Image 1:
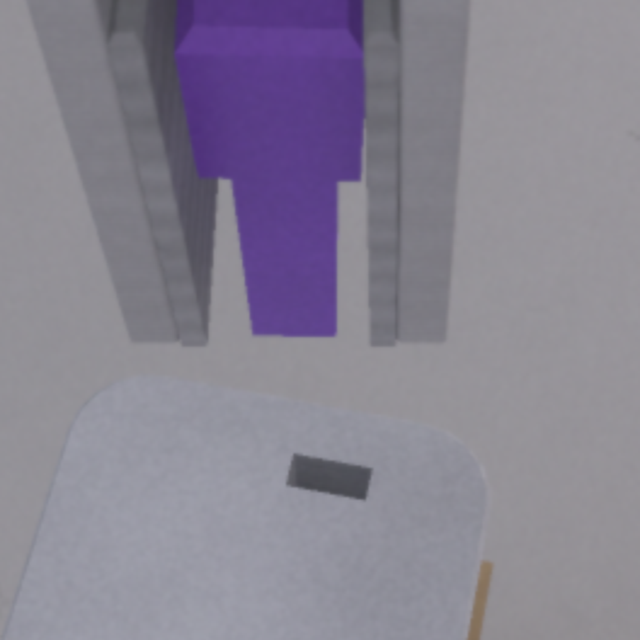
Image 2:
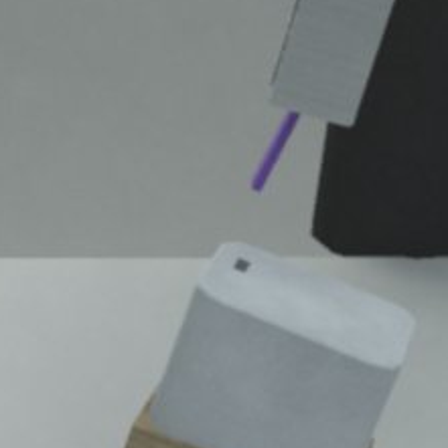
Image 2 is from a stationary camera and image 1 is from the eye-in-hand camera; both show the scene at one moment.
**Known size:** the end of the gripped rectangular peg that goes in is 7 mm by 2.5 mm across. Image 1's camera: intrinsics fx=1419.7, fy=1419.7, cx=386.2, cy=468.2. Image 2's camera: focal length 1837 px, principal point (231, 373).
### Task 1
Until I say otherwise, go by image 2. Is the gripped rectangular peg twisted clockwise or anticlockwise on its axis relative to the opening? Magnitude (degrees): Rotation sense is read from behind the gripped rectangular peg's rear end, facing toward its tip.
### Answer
anticlockwise, 11°

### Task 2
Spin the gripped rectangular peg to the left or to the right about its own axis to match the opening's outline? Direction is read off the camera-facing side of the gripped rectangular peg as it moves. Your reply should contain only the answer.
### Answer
left

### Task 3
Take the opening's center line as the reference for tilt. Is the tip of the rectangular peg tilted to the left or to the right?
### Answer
The tip is tilted to the left.

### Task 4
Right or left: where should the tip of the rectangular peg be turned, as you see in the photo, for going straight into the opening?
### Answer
right

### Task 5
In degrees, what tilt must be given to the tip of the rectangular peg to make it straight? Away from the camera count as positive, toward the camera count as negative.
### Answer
+2°

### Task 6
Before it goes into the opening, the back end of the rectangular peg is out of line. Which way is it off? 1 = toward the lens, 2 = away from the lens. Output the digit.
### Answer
2

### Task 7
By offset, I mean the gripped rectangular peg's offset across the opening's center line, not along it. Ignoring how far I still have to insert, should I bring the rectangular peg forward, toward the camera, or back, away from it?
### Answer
I should bring it back.

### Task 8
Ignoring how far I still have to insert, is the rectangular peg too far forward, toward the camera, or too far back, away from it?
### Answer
It's too far forward.

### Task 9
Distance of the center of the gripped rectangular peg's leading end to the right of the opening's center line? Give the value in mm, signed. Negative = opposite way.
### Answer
-3.8

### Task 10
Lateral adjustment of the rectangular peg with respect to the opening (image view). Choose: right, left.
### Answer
Right
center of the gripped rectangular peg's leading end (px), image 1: (294, 322)
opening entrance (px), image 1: (329, 476)
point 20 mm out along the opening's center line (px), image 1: (323, 383)
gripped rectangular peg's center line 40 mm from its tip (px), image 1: (278, 52)
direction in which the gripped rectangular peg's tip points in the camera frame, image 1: [-0.04, 0.29, 0.96]
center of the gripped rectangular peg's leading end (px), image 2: (255, 185)
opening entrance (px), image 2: (241, 265)
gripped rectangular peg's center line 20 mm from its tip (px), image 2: (290, 118)
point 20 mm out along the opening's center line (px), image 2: (266, 198)
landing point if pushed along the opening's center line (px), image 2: (226, 264)
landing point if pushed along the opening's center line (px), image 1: (305, 438)

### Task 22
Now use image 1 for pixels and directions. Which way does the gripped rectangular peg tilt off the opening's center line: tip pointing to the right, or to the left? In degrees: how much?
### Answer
left, 1°
